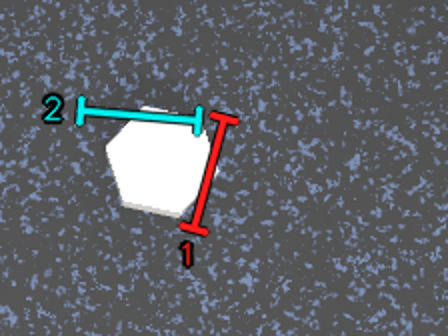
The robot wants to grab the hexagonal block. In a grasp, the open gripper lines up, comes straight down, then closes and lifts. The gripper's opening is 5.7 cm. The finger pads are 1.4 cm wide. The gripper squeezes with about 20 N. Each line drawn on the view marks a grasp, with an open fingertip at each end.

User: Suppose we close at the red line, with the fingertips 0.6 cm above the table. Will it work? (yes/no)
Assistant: no
